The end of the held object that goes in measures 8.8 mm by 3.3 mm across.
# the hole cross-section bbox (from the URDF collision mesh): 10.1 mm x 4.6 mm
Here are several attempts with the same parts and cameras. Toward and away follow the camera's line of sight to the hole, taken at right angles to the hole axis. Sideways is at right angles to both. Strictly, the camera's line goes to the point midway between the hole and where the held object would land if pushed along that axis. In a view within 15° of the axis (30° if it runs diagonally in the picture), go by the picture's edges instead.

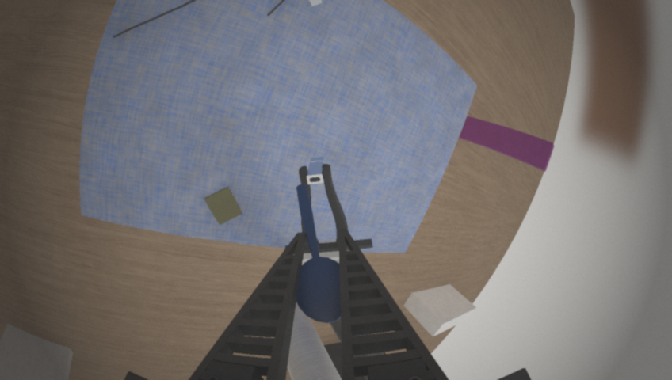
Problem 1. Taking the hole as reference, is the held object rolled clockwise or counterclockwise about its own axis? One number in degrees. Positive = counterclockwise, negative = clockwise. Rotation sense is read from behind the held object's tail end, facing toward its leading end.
0
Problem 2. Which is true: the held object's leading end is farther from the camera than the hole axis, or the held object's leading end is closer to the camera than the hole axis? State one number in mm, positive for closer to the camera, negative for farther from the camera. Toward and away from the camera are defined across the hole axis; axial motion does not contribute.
-3.7
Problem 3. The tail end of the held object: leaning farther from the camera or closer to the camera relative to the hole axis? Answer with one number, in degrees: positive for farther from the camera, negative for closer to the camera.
-3

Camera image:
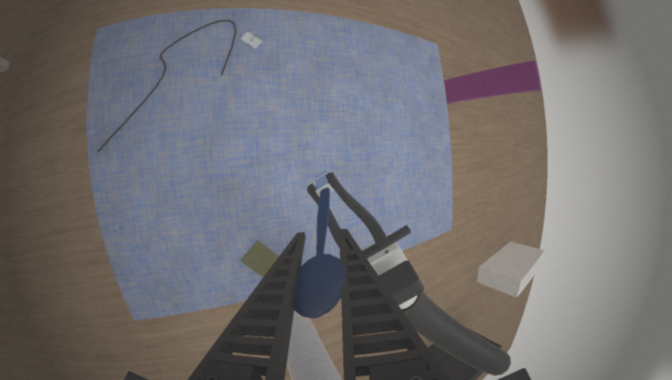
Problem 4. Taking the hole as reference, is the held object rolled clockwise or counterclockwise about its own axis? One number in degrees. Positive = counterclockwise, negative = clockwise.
-13
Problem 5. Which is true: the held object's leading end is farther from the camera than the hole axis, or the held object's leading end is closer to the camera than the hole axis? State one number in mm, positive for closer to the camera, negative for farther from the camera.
+4.3
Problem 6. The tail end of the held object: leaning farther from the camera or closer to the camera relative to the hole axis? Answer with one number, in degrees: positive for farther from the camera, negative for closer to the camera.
+2

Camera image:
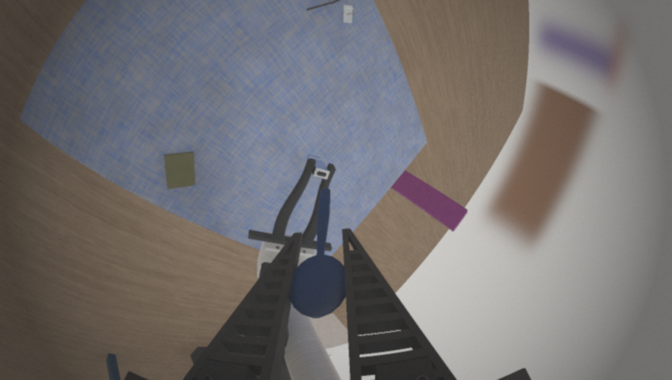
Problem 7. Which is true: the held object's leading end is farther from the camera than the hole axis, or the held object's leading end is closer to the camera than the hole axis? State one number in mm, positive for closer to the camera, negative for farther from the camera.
-3.0
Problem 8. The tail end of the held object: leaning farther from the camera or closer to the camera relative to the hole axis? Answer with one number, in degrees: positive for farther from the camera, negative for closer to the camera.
-9

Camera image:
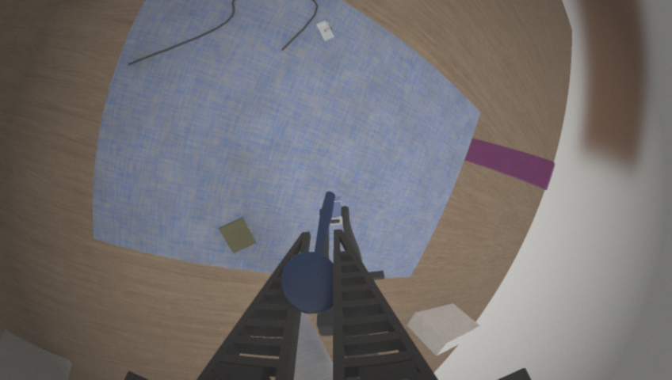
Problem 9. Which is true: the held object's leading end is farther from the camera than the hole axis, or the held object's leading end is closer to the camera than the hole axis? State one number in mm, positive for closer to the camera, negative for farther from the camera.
+33.3
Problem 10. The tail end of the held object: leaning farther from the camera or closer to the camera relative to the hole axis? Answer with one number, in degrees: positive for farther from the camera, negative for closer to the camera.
-3

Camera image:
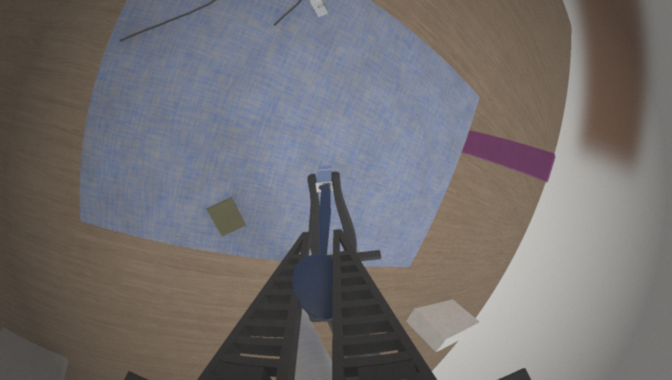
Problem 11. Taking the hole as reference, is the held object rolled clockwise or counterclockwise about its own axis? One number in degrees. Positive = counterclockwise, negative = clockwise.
-26
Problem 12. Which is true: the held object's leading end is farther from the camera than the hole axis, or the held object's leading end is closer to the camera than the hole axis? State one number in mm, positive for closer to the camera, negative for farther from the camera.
+0.3
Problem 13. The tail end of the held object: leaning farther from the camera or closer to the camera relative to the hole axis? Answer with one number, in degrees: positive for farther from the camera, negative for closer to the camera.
+1

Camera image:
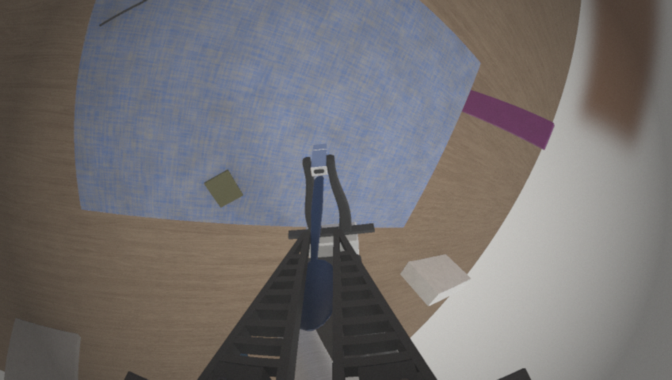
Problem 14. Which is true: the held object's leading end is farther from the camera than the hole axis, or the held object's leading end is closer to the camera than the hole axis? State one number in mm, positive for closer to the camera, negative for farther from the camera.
-0.1
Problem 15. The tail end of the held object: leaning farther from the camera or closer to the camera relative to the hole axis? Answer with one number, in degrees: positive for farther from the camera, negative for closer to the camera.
-3

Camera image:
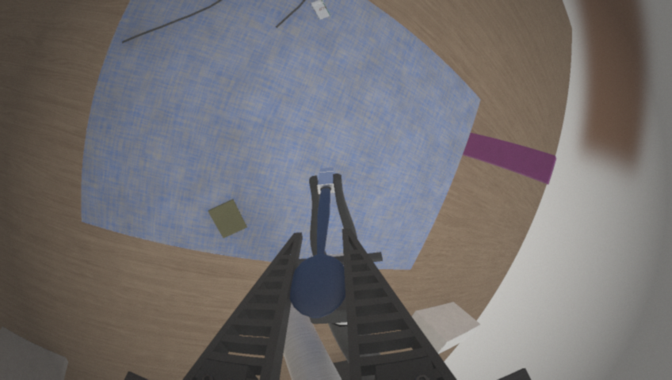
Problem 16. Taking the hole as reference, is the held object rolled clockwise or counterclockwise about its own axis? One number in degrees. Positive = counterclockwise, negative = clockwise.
0
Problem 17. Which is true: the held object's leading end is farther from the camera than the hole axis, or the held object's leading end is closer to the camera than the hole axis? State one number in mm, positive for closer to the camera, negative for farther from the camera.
0.0
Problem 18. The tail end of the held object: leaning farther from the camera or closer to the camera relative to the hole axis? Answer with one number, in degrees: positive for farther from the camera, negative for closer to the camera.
0

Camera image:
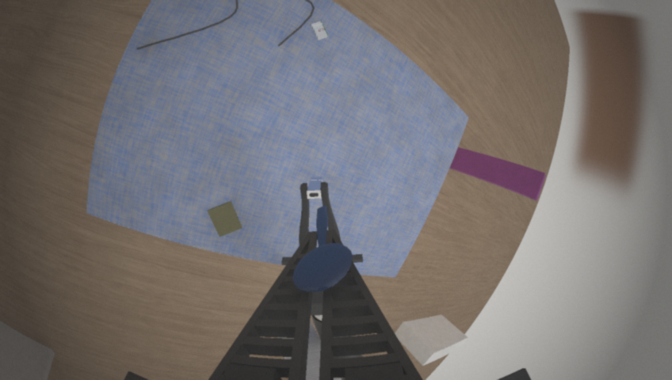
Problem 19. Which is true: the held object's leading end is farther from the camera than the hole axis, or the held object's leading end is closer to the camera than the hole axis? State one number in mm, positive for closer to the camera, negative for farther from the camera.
+1.7
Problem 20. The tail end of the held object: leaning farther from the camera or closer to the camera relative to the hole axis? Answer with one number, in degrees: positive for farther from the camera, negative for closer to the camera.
-11
